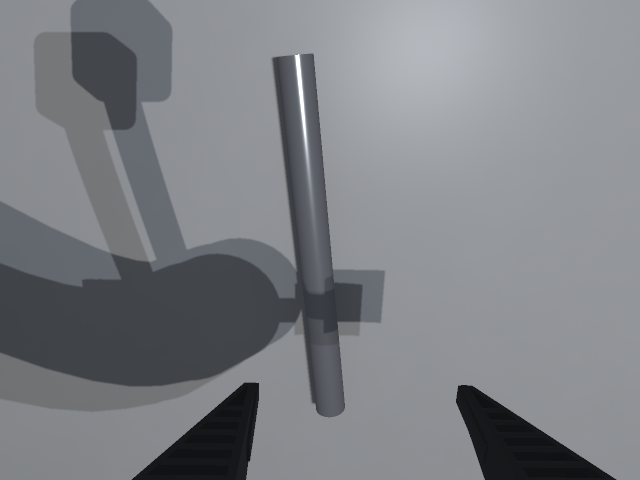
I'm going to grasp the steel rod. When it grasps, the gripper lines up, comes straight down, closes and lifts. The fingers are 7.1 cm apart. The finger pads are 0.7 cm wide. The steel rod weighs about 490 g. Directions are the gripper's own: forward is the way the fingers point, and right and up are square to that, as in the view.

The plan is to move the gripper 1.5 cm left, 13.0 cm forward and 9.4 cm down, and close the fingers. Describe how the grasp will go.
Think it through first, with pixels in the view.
Open fingertips: [255, 388] and [363, 389]
Their height above the table: 0.6 cm
Way in: clear.
The fingers overlap it by 1.4 cm from their tips.
Width at the pads: 1.9 cm
Once gripped, the pads press on it head-on.
Weight: about 490 g
Center of mass: [314, 253], 9.8 cm horizontally from the middle of where it's gripped
That's more twist than the pads can resist.
Answer: It swings in the fingers, since they grip too far from its center of mass.

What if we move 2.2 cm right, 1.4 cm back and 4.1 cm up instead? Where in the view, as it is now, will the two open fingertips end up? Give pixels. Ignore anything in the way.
[325, 306] and [555, 310]

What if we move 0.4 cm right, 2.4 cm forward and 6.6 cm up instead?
[275, 194] and [472, 199]

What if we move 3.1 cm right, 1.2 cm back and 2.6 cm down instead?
[345, 475] and [544, 477]

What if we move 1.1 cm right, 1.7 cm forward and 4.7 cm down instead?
[289, 460] and [457, 462]
